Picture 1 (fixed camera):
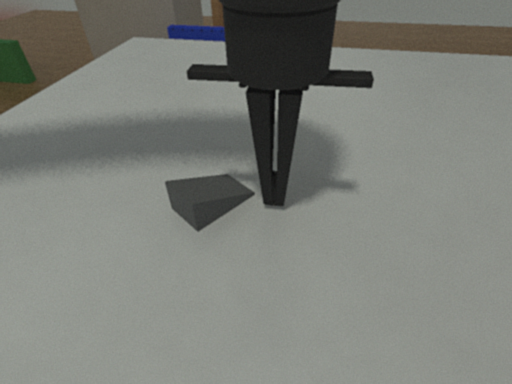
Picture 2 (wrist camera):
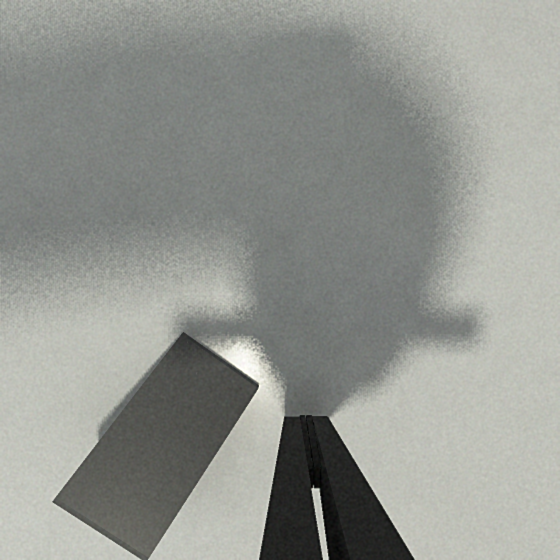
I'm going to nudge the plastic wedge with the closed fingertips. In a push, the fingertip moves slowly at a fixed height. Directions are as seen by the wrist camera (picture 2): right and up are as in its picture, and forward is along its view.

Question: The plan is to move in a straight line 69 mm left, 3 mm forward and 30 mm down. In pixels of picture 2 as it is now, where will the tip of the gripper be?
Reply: (132, 493)

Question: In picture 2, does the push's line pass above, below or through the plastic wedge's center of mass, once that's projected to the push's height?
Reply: Below it

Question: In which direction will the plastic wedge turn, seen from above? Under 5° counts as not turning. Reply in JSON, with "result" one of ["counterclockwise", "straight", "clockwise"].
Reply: {"result": "clockwise"}
